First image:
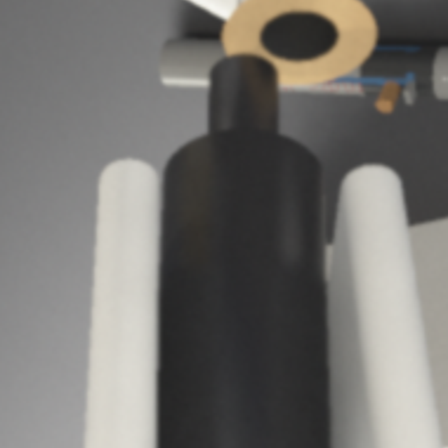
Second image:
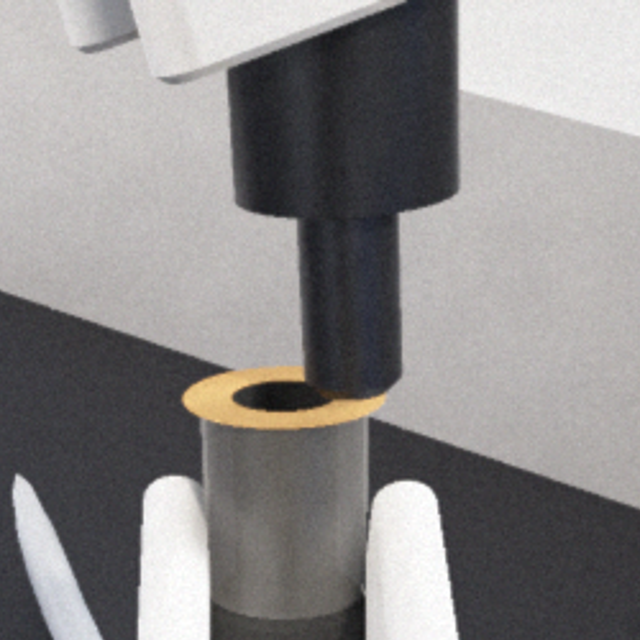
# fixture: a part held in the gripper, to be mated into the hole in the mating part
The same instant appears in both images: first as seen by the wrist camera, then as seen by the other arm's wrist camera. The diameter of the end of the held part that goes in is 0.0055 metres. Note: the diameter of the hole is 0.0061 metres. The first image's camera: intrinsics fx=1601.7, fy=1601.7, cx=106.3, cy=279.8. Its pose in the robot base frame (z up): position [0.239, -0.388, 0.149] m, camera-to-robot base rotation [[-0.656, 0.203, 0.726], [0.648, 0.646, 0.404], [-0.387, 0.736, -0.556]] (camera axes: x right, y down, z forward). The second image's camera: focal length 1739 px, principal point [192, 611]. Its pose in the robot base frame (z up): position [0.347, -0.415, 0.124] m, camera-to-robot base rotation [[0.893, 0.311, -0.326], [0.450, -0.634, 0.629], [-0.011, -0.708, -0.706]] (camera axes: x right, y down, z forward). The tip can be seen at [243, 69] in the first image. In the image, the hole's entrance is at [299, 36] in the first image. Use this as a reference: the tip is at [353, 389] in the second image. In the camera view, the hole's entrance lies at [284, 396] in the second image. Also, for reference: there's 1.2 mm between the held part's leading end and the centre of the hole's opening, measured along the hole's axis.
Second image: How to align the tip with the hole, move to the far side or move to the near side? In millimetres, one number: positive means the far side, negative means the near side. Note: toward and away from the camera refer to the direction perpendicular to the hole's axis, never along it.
3
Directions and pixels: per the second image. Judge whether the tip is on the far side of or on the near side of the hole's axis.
near side
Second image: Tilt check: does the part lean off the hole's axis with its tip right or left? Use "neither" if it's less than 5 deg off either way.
neither
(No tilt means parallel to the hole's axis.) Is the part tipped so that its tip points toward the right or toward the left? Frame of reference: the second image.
Its tip points toward the right.
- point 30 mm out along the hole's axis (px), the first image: [304, 379]
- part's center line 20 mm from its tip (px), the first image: [242, 280]
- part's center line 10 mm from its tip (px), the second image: [347, 211]
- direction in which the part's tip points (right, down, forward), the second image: [0.07, 0.90, 0.43]
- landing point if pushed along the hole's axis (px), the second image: [353, 410]
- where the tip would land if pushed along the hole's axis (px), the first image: [244, 57]
